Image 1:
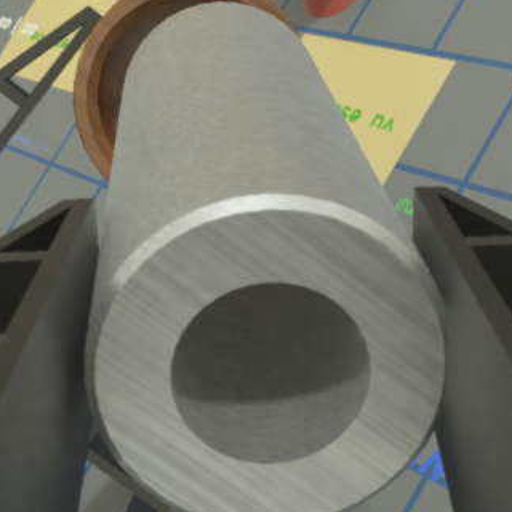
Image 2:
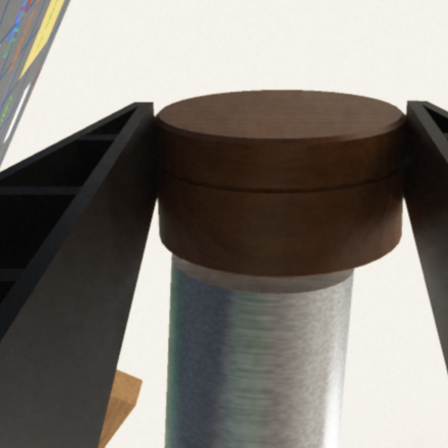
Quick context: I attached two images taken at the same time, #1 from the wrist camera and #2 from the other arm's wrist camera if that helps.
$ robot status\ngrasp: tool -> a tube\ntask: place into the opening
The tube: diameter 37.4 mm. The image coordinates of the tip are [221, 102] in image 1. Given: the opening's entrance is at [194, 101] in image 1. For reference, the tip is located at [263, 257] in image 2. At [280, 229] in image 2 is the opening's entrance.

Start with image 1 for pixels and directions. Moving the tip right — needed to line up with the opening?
No
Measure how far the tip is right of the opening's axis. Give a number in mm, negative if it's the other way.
5.2
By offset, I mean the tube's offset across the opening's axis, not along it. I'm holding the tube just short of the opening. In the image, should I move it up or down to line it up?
down
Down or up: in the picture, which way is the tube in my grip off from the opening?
up
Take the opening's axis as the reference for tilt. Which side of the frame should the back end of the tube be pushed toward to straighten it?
Left
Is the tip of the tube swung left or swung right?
It's swung left.
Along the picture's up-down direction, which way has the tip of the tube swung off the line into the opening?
Upward
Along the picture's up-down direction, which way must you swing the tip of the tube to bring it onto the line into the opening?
Downward
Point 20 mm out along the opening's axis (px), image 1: [193, 119]
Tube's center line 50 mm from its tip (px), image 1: [235, 179]
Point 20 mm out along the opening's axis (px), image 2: [280, 322]
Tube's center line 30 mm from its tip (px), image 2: [254, 390]
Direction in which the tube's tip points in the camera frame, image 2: [0.06, -0.97, -0.22]
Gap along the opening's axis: 7.4 mm
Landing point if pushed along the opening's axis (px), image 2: [263, 223]
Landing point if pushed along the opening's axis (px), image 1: [221, 96]
